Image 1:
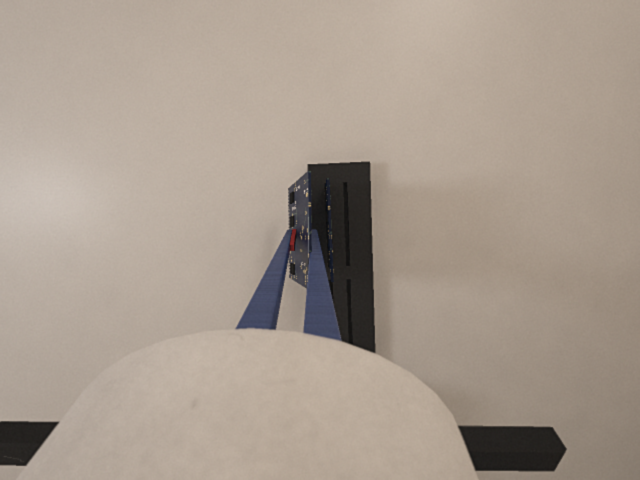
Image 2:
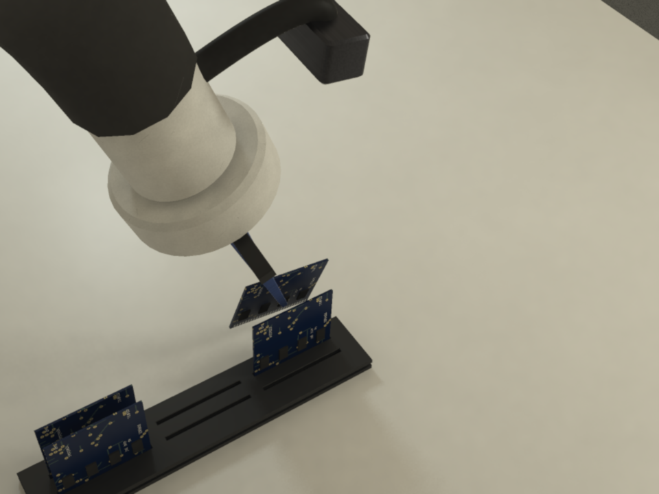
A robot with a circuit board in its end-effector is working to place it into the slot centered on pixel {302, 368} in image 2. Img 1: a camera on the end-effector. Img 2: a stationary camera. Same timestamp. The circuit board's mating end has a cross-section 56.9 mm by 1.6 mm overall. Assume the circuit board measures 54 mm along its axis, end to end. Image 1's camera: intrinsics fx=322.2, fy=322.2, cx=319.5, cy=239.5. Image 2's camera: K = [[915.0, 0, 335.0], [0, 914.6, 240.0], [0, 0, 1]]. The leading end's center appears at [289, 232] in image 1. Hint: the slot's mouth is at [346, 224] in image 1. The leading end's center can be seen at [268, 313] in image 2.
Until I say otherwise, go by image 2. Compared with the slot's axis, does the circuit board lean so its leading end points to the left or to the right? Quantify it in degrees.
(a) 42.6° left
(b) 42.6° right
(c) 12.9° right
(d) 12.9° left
d
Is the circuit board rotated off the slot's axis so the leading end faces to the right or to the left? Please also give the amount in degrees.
12.9° left
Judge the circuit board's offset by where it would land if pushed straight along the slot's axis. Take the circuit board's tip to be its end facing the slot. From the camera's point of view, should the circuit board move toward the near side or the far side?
Toward the near side.
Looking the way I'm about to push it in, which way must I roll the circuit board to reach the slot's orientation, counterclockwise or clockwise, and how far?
Counterclockwise, 2.8°.
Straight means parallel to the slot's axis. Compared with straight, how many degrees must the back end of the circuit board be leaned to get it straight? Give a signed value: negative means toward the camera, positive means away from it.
+11.4°
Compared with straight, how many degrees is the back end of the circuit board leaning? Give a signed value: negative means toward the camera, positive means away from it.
-11.4°
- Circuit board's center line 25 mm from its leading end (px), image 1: [297, 232]
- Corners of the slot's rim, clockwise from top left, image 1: [343, 182], [346, 182], [349, 265], [346, 266]
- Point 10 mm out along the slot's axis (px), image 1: [347, 225]
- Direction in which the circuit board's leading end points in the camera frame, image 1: [-0.27, 0.00, 0.96]
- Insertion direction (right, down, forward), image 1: [0.01, -0.10, 0.99]
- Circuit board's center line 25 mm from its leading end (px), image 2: [277, 295]
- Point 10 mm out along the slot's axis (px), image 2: [302, 359]
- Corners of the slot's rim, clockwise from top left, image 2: [262, 387], [339, 348], [341, 351], [264, 390]
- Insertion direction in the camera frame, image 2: [-0.05, 0.69, 0.73]
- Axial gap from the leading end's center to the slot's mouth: 18 mm
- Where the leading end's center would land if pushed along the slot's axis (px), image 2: [268, 330]
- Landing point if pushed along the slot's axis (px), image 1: [292, 230]
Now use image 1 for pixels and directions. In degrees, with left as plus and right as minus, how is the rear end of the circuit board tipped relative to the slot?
-16.1°
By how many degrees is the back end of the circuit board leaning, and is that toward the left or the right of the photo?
16.1°, toward the right.
